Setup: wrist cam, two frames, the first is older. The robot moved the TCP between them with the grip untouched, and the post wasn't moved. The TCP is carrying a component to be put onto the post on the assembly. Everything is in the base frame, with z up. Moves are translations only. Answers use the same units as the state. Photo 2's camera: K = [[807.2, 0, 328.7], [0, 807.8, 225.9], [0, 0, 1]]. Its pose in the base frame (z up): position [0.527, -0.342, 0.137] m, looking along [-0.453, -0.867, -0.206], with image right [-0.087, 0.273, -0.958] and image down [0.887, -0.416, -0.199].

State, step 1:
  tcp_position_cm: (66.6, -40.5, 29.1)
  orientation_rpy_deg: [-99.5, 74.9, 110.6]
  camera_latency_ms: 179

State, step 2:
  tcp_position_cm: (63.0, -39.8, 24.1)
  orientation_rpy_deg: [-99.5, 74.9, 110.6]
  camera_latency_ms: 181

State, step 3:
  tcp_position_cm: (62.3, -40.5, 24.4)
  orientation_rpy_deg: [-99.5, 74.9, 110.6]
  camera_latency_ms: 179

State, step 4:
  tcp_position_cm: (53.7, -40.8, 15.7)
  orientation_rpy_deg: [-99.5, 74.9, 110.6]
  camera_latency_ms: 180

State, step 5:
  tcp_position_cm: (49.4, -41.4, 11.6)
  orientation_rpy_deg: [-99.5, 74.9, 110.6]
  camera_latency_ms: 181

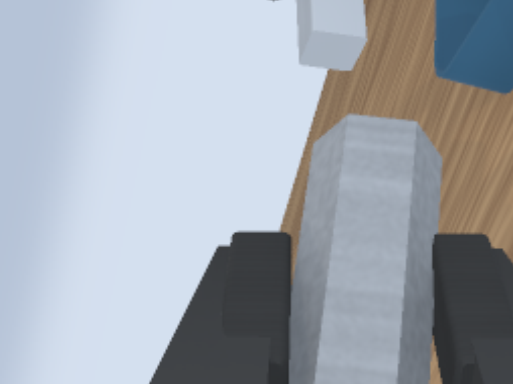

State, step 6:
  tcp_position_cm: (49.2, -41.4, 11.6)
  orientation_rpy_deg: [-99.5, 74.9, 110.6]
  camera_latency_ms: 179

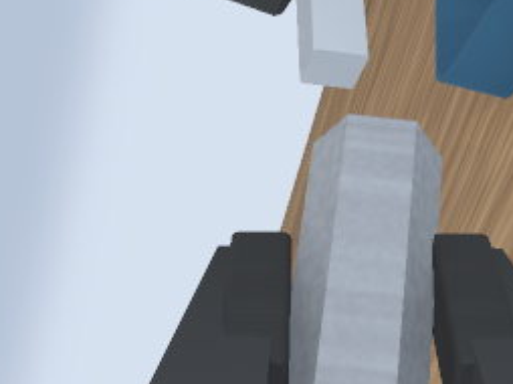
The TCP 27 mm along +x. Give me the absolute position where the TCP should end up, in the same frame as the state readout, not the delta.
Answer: (51.9, -41.4, 11.6)
